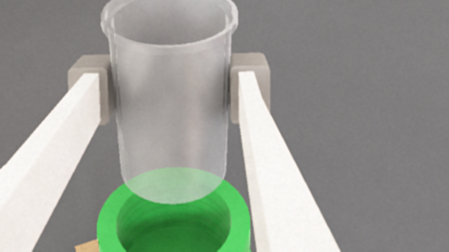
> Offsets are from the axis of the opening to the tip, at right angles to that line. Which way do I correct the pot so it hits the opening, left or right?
left
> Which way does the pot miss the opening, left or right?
right
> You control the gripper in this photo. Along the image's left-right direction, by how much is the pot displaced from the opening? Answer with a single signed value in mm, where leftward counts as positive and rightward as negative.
-1 mm
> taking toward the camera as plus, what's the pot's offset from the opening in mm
-8 mm
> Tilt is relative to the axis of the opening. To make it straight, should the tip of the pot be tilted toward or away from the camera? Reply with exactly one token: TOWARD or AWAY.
AWAY
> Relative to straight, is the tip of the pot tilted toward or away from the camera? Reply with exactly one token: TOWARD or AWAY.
TOWARD
